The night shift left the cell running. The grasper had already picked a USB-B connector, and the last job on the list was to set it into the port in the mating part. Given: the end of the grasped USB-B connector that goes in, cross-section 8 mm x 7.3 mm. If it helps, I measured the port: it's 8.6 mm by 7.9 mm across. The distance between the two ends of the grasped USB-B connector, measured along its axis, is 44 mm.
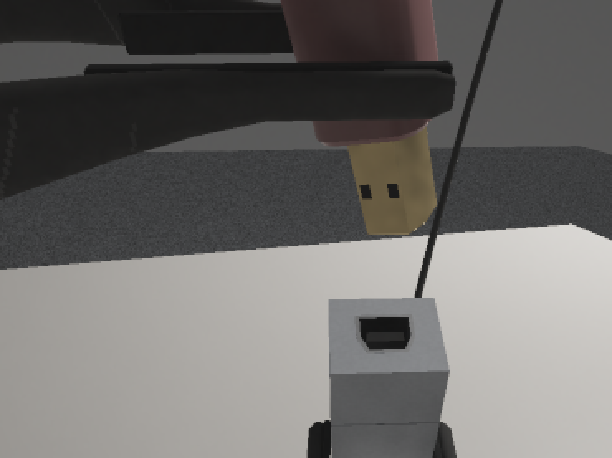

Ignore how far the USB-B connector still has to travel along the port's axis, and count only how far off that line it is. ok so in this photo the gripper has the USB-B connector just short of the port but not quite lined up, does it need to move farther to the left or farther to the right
farther to the left
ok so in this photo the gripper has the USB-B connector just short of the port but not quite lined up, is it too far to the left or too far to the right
too far to the right
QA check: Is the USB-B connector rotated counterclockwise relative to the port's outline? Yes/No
No
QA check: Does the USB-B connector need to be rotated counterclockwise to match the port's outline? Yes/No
Yes
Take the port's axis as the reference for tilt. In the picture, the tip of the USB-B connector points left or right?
right
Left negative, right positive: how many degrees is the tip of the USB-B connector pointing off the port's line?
14°
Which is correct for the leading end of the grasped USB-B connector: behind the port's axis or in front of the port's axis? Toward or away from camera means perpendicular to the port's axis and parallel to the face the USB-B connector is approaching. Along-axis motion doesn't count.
in front
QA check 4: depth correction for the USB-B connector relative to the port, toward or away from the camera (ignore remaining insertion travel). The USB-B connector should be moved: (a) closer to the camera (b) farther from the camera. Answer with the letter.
b
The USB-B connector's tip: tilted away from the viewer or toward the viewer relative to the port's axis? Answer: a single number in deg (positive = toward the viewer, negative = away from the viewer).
5
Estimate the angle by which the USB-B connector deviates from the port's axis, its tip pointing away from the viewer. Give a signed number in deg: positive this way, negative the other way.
-5
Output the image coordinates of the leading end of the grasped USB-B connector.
(398, 220)
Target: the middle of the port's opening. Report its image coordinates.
(385, 333)
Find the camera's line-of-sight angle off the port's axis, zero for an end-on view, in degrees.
48
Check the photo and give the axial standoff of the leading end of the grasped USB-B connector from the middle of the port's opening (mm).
27.3
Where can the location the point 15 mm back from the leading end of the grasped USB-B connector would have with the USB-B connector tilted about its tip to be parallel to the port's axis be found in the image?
(408, 98)
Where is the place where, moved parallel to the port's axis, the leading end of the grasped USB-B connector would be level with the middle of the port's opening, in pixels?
(386, 370)
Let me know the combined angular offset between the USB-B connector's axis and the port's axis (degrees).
15
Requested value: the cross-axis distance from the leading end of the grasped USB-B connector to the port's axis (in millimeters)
8.9
